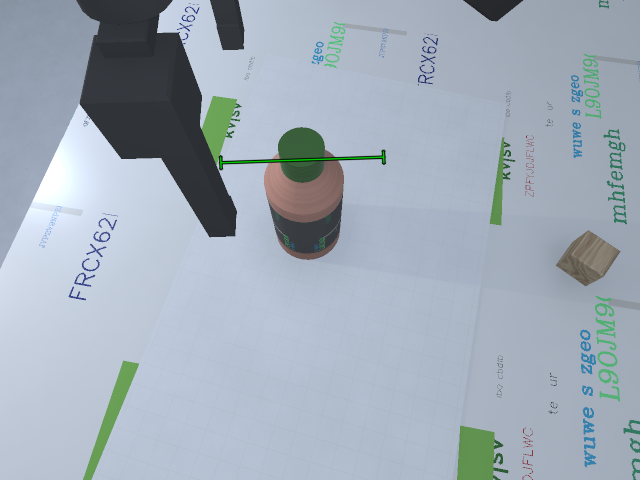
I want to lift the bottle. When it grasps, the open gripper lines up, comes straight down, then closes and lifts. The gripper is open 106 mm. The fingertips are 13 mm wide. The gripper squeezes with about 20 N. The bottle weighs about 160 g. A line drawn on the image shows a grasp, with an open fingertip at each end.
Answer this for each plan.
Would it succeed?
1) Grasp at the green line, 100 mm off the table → Yes.
